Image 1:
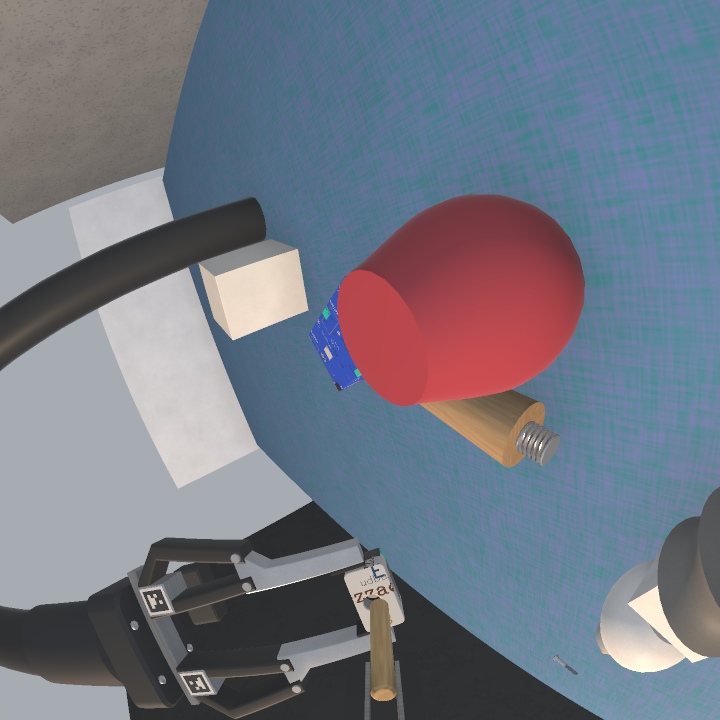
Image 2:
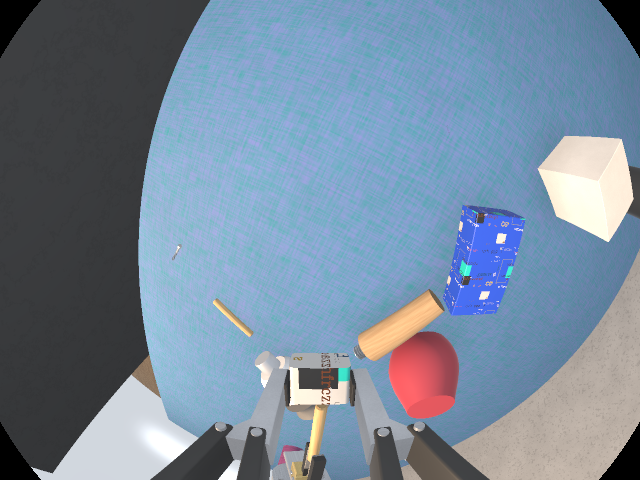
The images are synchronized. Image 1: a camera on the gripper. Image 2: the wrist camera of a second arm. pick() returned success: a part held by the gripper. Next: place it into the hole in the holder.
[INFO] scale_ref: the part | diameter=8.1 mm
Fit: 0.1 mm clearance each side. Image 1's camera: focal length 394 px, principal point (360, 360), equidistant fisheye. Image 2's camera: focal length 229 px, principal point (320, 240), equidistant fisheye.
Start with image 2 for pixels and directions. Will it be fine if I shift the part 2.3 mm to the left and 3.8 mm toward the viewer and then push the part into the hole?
No. Swing the part's rear end 6° to the right, pivoting on its tip. Then make that move, and guide it straight in.
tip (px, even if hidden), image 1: (379, 605)
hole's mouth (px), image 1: (372, 602)
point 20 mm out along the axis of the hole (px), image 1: (372, 621)
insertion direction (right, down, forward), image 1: [0.03, 0.19, 0.98]
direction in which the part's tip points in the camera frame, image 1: [0.02, 0.08, 1.00]
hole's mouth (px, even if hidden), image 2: (317, 397)
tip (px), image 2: (321, 405)
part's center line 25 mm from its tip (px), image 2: (317, 431)
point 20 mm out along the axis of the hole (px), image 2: (318, 419)
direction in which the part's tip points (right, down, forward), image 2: [0.11, -0.99, 0.07]
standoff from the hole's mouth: 10.4 mm
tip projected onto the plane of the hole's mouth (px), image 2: (321, 393)
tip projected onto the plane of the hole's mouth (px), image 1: (378, 596)
